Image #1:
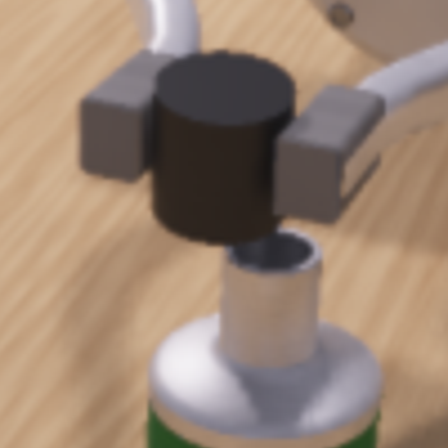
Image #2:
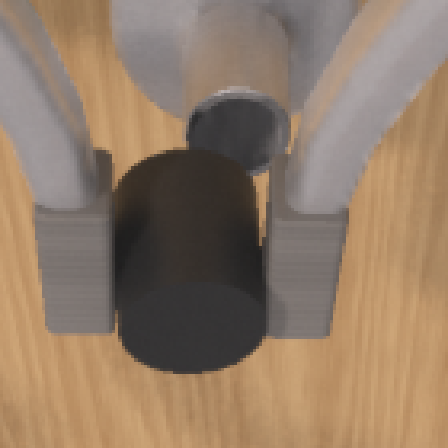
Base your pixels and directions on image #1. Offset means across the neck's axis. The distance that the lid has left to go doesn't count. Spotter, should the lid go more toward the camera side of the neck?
No
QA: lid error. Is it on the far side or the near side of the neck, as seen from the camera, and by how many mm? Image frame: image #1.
Near side, 1.2 mm
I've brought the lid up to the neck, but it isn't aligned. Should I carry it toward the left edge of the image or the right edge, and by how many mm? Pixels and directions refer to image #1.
The right edge, 7.5 mm
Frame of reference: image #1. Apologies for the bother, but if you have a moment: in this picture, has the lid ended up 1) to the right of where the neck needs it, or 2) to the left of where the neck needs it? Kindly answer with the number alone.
2
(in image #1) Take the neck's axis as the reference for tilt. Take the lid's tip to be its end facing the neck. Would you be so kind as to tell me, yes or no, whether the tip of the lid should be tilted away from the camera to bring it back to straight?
No
